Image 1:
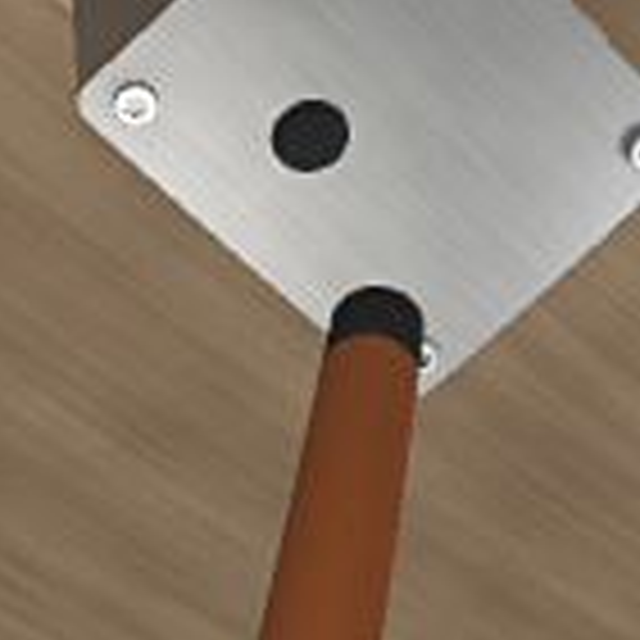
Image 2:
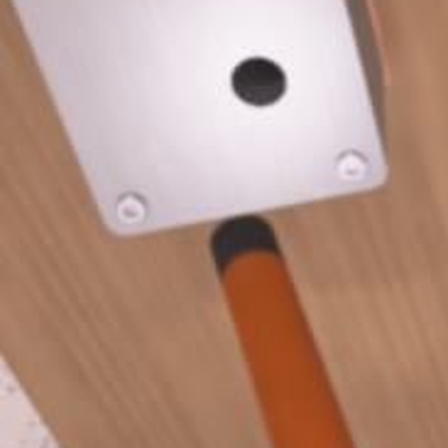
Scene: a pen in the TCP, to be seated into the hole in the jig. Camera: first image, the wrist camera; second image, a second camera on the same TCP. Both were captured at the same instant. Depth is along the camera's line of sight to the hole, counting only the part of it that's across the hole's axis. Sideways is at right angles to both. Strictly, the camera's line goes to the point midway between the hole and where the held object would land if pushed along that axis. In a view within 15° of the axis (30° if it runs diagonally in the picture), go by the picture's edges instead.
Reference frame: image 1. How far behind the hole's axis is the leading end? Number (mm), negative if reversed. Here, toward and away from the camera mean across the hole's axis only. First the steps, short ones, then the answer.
Image 1: leading end at [378, 318], hole at [310, 136]
Image 2: leading end at [240, 235], hole at [258, 82]
Let g be the gap along the axis, d the offset away from image 1's camera, and s the offset to the right in image 1
s ≈ -0.5 mm
In image 1 it looks 18.3 mm out along the axis: 0.43 g + 0.9 d = 18.3
In image 2 it looks 20.4 mm out along the axis: 0.46 g - 0.89 d = 20.4
Solving: g = 43.5 mm, d = -0.4 mm
Answer: -0.4
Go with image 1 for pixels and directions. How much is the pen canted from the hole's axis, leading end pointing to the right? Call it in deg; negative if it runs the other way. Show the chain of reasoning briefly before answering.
Leading end at [378, 318]
30 mm back along its center line: [341, 529]
If it were straight, that would be at [452, 507]
The difference has a component of 111.6 px to the left
At about 13.23 px/mm, that's 111.6 / 13.23 = 8.4 mm
Its tail end leans asin(8.4 / 30) = 16° that way, so its leading end points to the right
Answer: 16
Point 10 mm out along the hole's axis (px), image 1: [324, 171]
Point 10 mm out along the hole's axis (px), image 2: [254, 111]
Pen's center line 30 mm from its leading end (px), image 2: [294, 391]
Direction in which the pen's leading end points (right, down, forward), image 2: [-0.36, -0.60, 0.71]
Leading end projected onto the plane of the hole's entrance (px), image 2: [261, 85]
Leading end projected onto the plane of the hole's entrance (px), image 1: [305, 134]
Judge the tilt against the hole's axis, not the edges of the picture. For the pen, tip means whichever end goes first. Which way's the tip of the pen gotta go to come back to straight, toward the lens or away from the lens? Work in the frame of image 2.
Away
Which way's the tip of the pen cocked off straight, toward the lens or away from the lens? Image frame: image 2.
Toward
